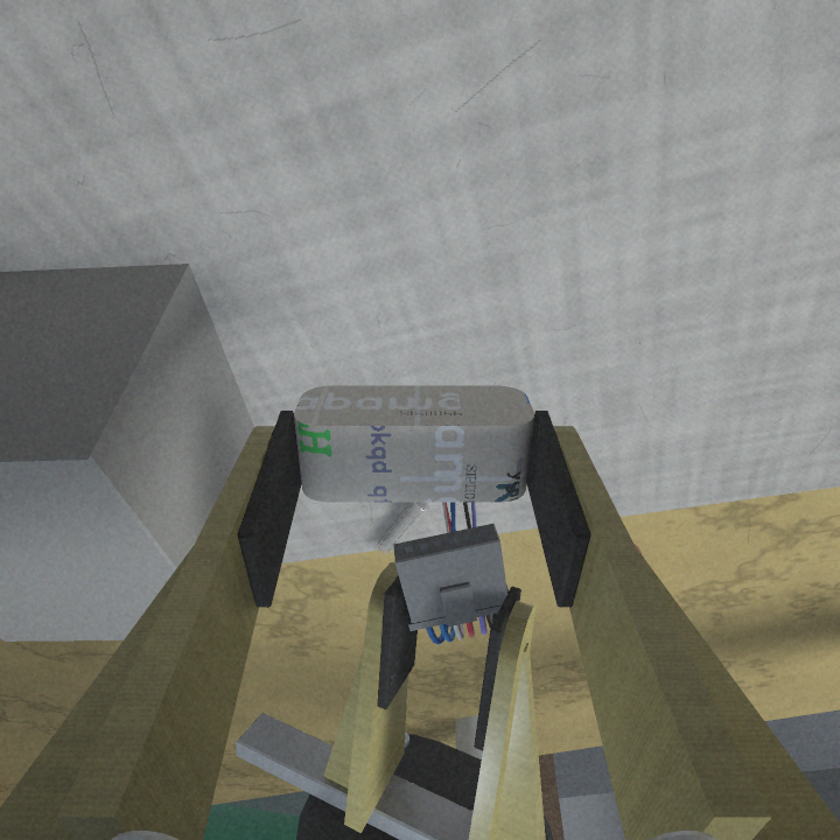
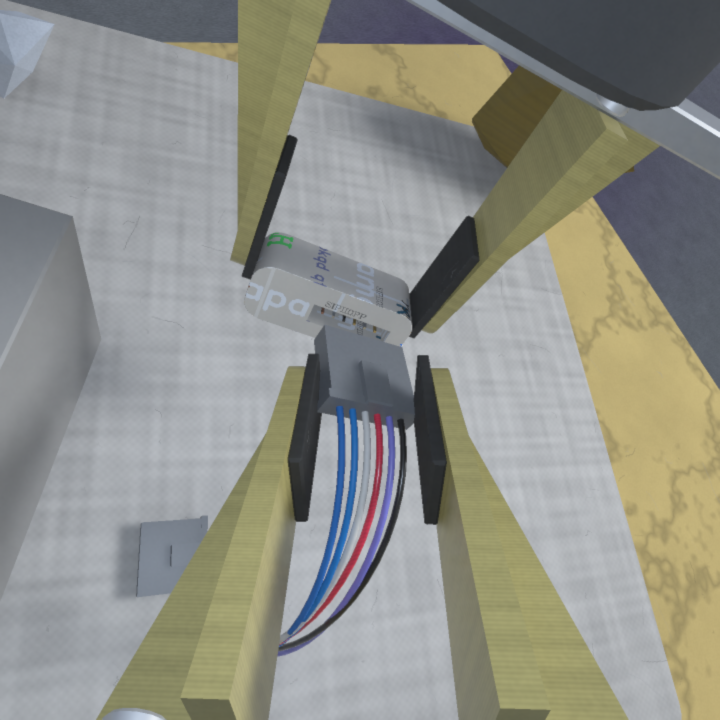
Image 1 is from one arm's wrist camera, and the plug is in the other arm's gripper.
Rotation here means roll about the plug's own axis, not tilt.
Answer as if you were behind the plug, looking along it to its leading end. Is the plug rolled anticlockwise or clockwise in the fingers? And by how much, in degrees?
Clockwise, 30 degrees
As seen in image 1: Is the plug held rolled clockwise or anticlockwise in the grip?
Anticlockwise
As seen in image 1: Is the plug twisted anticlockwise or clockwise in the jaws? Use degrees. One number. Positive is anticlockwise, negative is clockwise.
+30
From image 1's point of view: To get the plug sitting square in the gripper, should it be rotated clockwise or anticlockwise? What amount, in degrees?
Clockwise, 30 degrees
